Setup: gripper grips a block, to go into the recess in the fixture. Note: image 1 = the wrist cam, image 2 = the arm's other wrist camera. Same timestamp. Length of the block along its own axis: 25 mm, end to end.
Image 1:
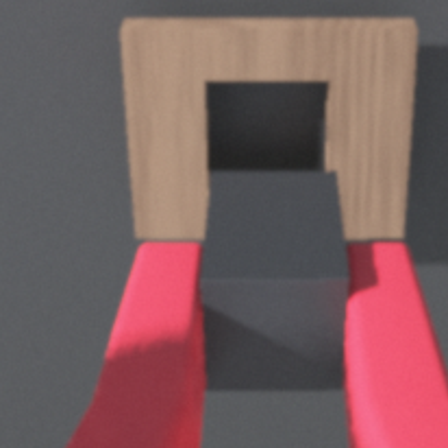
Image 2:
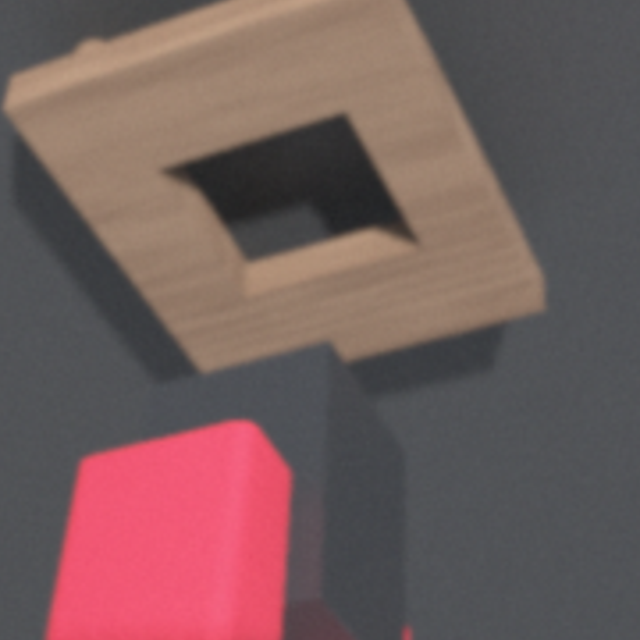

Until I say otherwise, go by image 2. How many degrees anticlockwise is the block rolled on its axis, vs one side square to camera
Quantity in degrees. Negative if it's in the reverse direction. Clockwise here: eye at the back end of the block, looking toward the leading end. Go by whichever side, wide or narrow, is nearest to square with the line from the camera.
+26.9
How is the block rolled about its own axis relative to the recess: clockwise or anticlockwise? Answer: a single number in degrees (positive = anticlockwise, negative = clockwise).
0.0
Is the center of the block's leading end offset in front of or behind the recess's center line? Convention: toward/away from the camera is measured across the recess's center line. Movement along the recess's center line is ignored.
Behind
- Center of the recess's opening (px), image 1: (267,136)
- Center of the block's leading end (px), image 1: (273,224)
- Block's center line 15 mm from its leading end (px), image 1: (274,289)
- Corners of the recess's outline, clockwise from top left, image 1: (204,80), (330,80), (327,189), (207,189)
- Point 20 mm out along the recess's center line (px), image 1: (266,202)
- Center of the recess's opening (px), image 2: (292,209)
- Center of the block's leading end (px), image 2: (280,420)
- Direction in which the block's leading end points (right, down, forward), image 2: [0.05, -0.75, 0.65]
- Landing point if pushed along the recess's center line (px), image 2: (292,217)
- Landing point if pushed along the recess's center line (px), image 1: (273,139)
